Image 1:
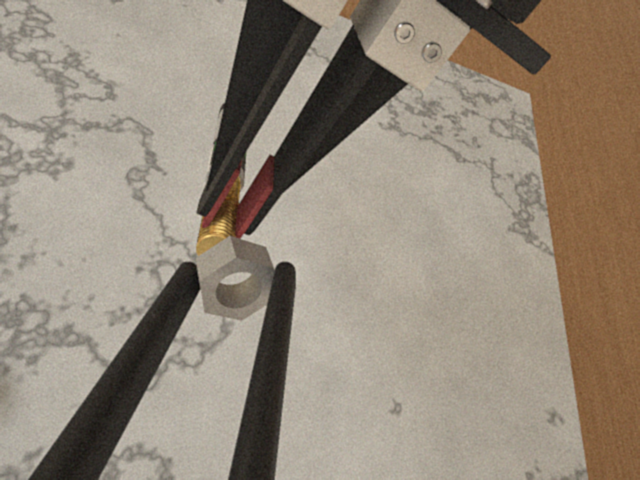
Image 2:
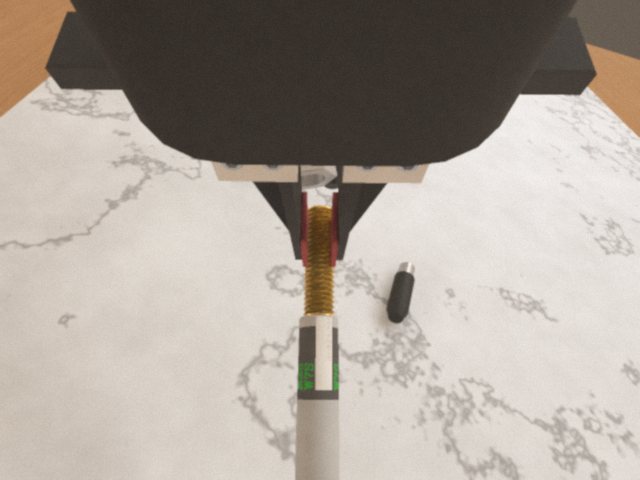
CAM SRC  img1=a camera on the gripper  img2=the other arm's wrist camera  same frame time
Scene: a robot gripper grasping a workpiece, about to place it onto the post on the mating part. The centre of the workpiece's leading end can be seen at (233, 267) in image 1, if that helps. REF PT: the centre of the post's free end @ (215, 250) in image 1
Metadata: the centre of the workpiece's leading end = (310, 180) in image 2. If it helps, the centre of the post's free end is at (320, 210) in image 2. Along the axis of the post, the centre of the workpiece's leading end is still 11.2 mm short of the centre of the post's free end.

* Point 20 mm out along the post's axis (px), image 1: (209, 295)
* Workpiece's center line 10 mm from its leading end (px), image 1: (239, 290)
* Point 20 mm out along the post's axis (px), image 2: (320, 167)
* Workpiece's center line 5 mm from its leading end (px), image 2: (308, 169)
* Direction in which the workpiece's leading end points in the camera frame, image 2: [0.16, 0.96, -0.23]
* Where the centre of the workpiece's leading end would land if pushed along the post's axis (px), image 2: (309, 205)
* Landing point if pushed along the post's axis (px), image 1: (235, 243)

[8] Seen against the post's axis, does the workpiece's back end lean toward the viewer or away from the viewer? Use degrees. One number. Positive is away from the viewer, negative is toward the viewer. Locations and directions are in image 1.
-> -2.8

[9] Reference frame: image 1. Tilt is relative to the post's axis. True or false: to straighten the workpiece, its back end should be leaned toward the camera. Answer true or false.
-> false

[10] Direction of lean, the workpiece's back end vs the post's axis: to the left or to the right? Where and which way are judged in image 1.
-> Right

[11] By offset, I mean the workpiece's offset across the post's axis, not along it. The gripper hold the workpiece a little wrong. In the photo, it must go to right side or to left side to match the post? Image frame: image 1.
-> Left side

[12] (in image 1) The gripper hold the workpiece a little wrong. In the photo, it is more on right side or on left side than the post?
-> Right side

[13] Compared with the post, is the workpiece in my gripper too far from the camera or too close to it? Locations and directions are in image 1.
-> It's too close to the camera.
